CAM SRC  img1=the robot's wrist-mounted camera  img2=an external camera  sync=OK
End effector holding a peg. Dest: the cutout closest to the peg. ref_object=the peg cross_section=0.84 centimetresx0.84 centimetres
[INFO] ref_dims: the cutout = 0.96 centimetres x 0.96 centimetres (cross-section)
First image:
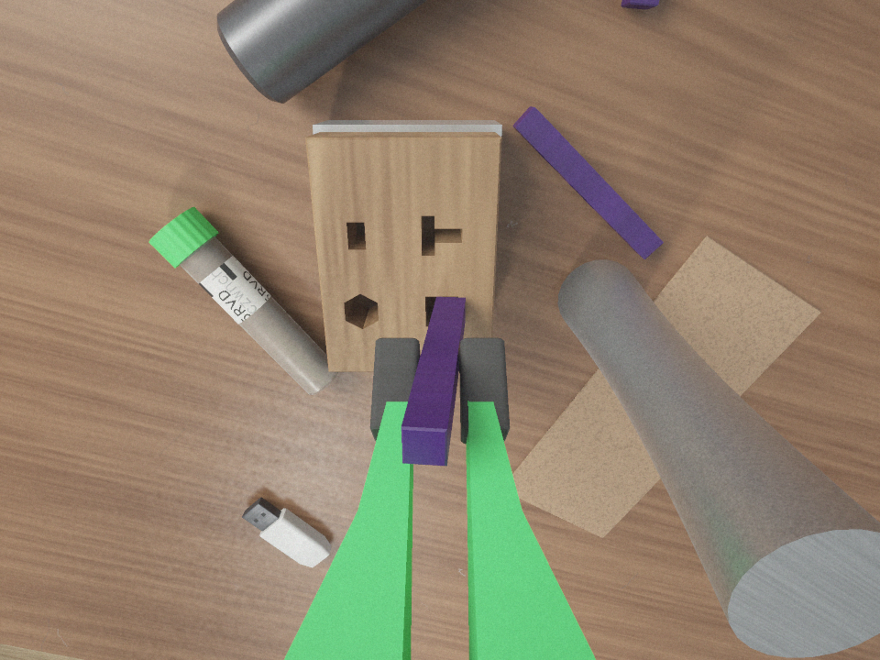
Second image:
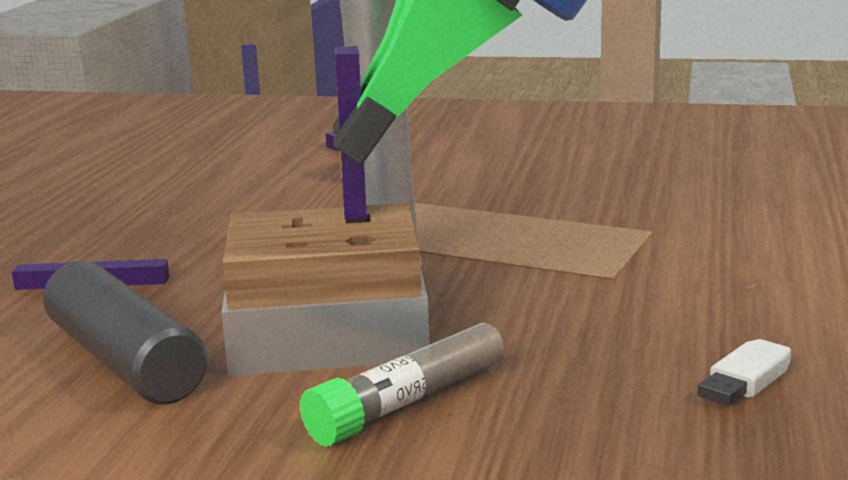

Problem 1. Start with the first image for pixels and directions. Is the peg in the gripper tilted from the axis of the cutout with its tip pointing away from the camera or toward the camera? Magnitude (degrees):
0°
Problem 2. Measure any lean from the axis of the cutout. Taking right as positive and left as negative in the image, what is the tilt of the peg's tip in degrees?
5°
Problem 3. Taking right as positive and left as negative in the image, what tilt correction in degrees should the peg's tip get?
-5°
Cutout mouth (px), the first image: [441, 311]
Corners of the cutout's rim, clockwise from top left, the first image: [425, 296], [458, 296], [457, 326], [425, 326]
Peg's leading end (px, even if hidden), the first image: [451, 309]
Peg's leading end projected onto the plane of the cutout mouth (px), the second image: [355, 216]
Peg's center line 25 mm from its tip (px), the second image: [352, 153]
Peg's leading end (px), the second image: [355, 215]
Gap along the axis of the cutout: 0.5 mm
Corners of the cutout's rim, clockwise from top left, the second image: [344, 215], [370, 213], [371, 222], [345, 223]
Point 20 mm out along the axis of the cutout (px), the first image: [442, 341]
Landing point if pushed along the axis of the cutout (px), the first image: [450, 309]
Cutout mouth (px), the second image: [357, 218]
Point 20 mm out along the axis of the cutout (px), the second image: [354, 168]
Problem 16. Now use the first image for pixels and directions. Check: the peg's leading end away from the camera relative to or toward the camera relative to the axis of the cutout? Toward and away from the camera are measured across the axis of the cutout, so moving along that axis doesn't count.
Toward
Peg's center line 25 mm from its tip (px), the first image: [443, 348]
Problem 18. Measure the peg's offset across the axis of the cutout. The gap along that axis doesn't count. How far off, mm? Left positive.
-2.7 mm
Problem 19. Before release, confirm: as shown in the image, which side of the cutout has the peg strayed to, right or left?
Right
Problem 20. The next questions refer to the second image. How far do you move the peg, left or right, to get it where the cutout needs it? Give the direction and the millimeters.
0.9 mm right
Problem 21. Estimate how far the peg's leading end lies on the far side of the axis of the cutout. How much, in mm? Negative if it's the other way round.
2.7
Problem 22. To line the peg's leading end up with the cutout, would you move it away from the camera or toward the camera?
Toward
